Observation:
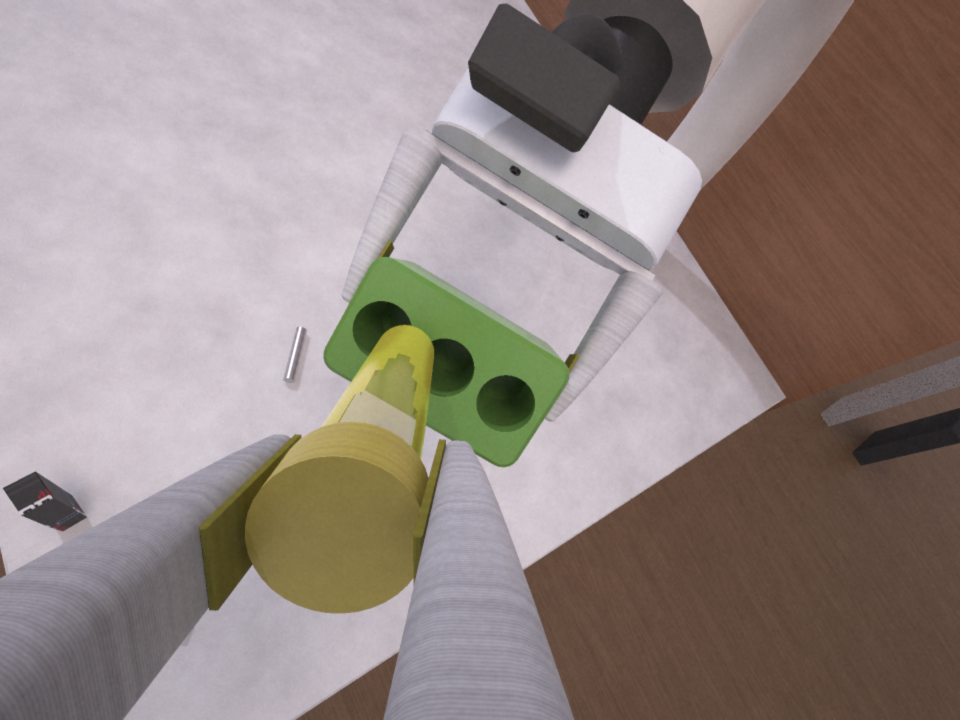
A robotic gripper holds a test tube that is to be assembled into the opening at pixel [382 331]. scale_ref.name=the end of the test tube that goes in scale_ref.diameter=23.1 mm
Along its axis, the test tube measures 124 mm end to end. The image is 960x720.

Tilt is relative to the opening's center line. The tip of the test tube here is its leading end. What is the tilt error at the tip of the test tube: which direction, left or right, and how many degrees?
Left, 5°

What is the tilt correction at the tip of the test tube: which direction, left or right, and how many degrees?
Right, 5°

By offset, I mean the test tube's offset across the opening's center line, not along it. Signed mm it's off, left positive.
-10.9 mm

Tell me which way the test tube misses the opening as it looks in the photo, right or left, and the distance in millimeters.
Right, 10.9 millimeters

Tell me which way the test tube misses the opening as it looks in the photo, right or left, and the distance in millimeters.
Right, 10.9 millimeters

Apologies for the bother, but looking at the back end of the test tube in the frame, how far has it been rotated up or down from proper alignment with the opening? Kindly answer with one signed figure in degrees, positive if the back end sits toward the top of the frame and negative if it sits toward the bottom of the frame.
-4°

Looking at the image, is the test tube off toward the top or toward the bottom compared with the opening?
It's off toward the bottom of the image.
